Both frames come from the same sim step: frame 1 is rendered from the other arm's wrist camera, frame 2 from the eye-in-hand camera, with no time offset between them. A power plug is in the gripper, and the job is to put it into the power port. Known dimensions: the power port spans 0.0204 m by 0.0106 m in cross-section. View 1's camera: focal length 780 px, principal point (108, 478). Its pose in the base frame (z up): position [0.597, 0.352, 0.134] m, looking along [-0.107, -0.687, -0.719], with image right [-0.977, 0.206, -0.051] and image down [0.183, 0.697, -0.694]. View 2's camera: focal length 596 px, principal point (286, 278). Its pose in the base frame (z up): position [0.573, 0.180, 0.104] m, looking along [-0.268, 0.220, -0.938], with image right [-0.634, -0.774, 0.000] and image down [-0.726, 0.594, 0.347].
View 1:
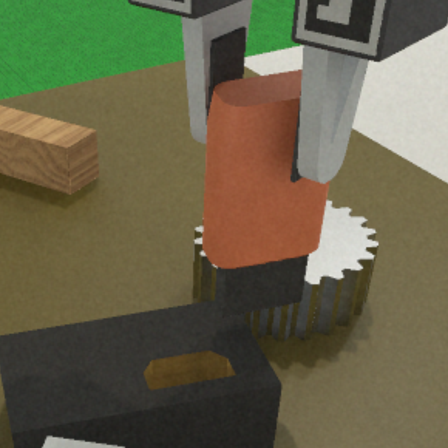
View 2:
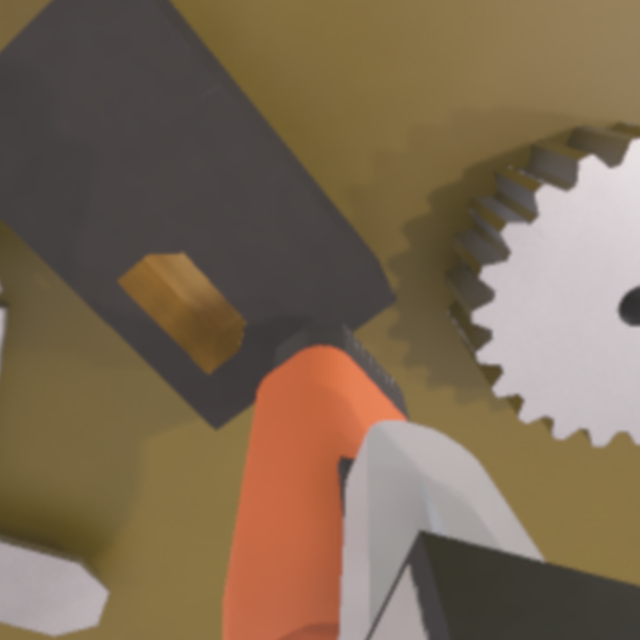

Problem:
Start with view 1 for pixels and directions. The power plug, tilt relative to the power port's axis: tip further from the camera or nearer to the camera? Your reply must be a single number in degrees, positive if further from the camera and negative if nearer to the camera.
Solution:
3
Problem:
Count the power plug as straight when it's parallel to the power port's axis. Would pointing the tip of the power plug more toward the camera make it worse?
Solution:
No
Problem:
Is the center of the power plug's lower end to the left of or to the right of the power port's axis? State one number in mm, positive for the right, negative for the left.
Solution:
14.9
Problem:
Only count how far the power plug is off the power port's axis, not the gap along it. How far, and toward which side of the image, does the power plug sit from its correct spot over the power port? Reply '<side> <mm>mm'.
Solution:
right 14.9mm
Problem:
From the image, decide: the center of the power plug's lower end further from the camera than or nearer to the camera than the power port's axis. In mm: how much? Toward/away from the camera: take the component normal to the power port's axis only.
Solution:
further, 19.6 mm
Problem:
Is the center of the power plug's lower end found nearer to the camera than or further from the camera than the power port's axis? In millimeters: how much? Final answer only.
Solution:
further, 19.6 mm
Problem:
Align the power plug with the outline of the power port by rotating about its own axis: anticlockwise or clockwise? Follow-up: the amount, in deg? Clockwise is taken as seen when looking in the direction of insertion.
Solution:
clockwise, 1°
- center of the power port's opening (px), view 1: (186, 368)
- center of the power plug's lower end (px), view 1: (254, 298)
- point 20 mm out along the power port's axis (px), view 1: (188, 294)
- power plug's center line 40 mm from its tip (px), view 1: (271, 133)
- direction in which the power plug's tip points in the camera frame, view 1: [0.06, 0.66, 0.75]
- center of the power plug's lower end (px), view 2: (345, 374)
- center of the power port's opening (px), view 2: (189, 308)
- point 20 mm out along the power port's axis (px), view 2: (163, 374)
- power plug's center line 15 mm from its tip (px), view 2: (351, 437)
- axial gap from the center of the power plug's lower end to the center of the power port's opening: 6.8 mm
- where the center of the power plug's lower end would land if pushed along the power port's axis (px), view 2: (341, 352)
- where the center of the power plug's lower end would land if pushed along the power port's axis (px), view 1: (252, 322)
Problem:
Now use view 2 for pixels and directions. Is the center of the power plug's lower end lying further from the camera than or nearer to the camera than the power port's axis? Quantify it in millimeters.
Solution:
further, 5.6 mm
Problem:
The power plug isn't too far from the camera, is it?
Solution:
Yes, it is.
